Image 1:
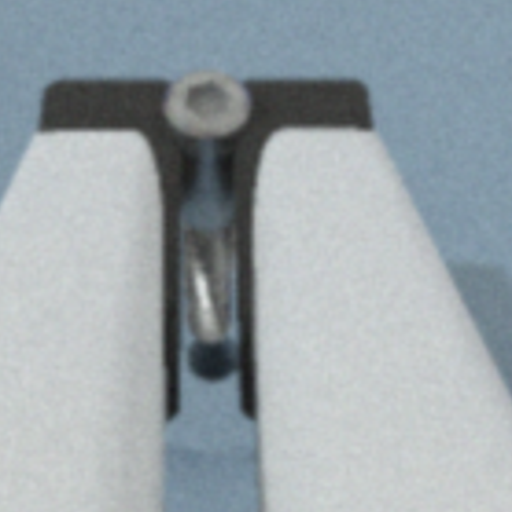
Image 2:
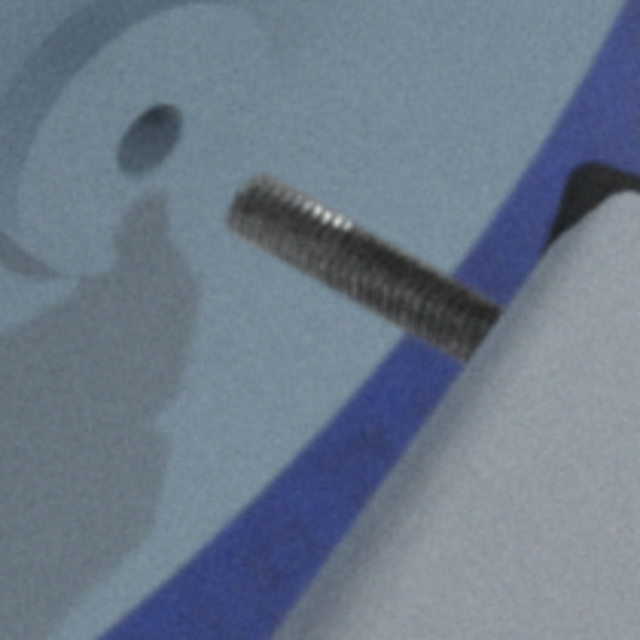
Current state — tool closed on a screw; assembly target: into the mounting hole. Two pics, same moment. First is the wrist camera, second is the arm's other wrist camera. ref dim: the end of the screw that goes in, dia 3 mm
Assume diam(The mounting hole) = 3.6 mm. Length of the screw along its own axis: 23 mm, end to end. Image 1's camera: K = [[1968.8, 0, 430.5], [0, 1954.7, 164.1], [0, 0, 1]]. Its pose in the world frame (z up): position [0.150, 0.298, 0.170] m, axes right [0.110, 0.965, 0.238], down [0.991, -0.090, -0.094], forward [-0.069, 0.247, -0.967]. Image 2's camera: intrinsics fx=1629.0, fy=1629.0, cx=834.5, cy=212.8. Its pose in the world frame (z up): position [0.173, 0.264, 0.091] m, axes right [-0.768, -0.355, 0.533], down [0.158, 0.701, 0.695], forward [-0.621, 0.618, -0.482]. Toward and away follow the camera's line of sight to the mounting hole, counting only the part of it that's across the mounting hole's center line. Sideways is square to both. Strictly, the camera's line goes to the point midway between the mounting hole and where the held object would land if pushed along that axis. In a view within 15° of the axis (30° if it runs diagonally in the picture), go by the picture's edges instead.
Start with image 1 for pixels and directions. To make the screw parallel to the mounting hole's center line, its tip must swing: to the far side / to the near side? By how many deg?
Far side, 8 degrees
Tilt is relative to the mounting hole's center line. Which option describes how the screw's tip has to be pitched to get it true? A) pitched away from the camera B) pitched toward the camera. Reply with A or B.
A
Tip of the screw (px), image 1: (209, 323)
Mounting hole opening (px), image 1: (213, 355)
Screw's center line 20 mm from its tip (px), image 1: (207, 135)
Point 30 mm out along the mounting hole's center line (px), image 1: (208, 134)
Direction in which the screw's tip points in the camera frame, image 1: [-0.09, 0.59, 0.80]
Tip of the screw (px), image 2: (247, 201)
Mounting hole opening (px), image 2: (154, 141)
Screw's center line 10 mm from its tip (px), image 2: (449, 315)
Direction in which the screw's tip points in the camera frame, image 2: [-0.87, -0.47, 0.13]
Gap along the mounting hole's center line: 5.4 mm
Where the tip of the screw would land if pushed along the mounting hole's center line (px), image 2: (154, 137)
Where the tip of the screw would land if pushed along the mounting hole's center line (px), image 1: (210, 355)
